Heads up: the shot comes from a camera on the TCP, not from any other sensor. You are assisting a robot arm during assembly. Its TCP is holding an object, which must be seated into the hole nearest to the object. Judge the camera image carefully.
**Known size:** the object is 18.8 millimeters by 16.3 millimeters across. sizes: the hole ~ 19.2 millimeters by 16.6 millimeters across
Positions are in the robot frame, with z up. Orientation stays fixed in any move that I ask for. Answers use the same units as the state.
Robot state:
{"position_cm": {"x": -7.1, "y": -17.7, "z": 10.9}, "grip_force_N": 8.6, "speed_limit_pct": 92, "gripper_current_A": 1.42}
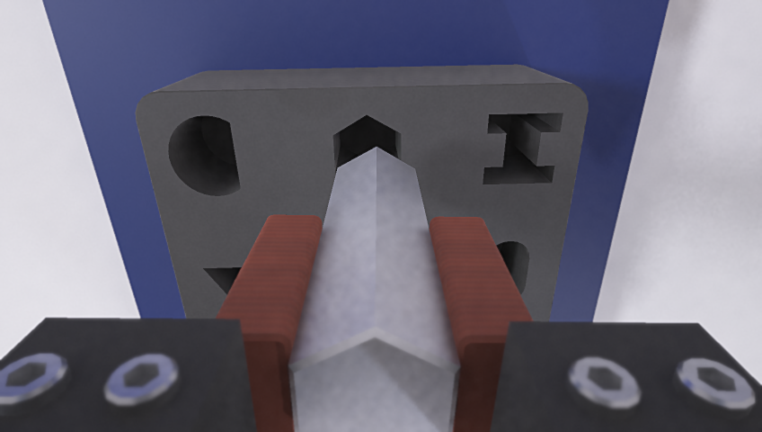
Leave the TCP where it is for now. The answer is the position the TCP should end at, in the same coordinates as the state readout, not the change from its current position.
{"x": -7.1, "y": -17.7, "z": 10.9}
